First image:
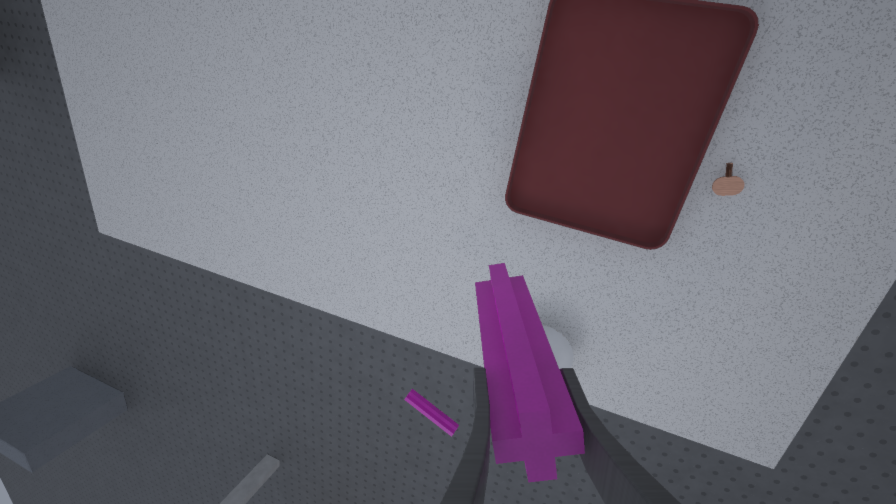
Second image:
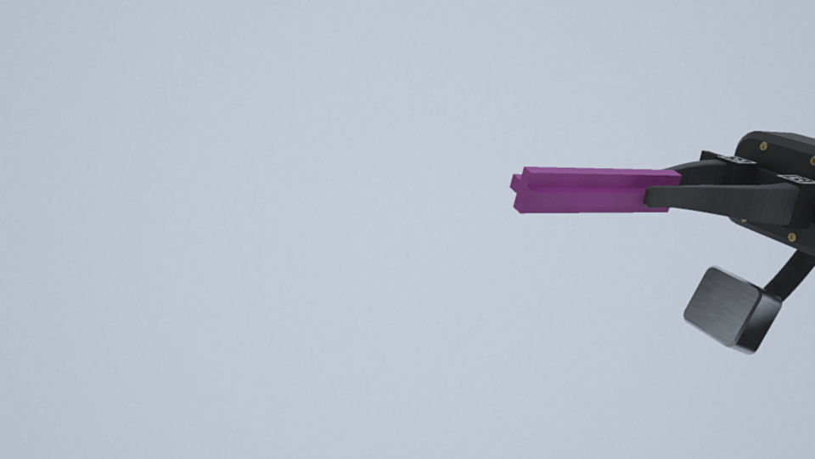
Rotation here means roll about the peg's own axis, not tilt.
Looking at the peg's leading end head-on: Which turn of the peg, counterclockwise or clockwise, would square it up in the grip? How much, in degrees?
counterclockwise, 9.5°

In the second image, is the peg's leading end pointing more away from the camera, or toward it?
toward
